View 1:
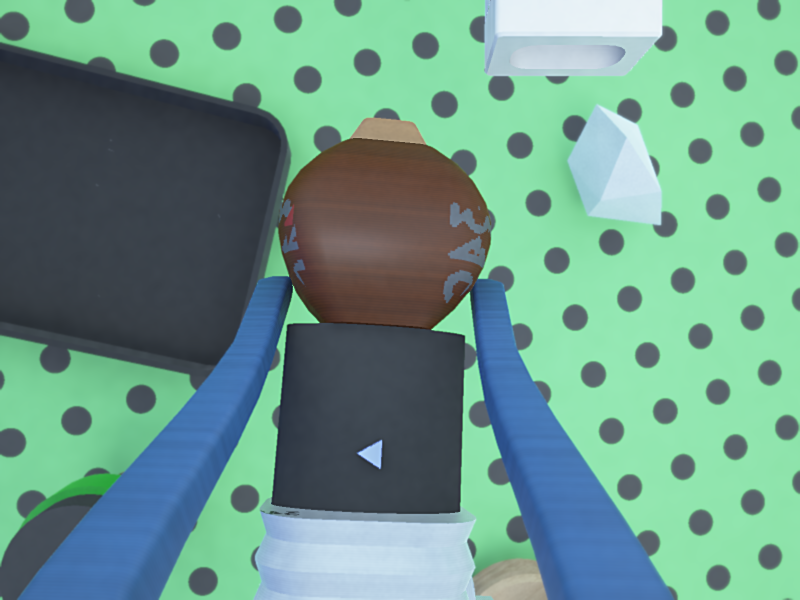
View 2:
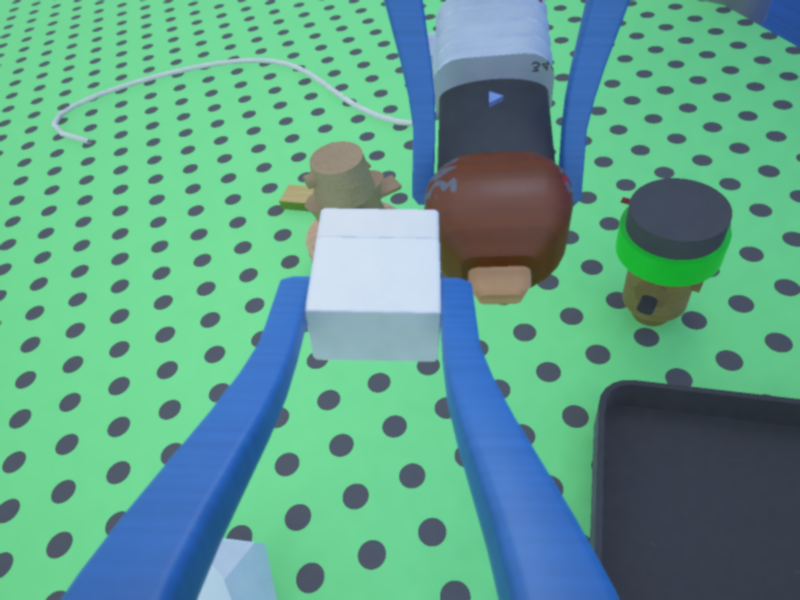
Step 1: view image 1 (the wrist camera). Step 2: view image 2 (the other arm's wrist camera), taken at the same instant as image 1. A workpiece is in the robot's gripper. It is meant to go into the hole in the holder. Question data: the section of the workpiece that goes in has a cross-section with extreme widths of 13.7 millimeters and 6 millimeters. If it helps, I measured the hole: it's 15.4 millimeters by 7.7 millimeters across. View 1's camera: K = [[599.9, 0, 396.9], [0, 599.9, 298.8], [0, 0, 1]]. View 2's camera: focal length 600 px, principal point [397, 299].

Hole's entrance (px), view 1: [566, 57]
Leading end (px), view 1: [389, 124]
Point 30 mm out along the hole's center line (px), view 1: [564, 274]
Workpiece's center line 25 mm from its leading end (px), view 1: [381, 262]
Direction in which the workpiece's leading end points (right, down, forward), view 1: [0.05, -0.98, 0.20]
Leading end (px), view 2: [500, 299]
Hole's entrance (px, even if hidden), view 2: [380, 235]
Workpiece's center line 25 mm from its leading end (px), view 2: [496, 209]
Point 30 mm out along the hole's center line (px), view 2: [386, 140]
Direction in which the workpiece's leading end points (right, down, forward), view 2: [-0.06, 0.86, -0.50]
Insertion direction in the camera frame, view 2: [-0.03, 0.76, -0.64]
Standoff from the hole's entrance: 0.0027 m
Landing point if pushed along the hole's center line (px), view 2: [501, 309]
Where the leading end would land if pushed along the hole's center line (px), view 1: [389, 109]

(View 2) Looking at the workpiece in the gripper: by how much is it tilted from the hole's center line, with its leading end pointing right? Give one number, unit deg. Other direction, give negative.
-3

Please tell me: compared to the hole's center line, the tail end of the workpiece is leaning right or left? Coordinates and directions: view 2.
Right

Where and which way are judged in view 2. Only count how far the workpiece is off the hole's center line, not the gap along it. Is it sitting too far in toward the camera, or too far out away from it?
Too far out away from it

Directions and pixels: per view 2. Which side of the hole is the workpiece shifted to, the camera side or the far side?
The far side, 23.4 mm.

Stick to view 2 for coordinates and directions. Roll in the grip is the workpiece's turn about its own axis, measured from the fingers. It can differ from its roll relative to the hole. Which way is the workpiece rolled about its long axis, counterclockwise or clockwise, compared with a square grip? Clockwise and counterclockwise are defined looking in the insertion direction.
Clockwise

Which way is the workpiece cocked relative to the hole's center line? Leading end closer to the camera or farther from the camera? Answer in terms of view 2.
Farther

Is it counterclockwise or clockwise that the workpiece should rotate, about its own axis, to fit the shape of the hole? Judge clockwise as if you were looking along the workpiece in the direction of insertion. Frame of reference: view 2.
Counterclockwise

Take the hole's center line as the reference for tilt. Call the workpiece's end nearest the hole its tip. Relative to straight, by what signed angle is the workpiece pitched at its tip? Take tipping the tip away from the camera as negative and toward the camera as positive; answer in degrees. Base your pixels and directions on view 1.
-10°
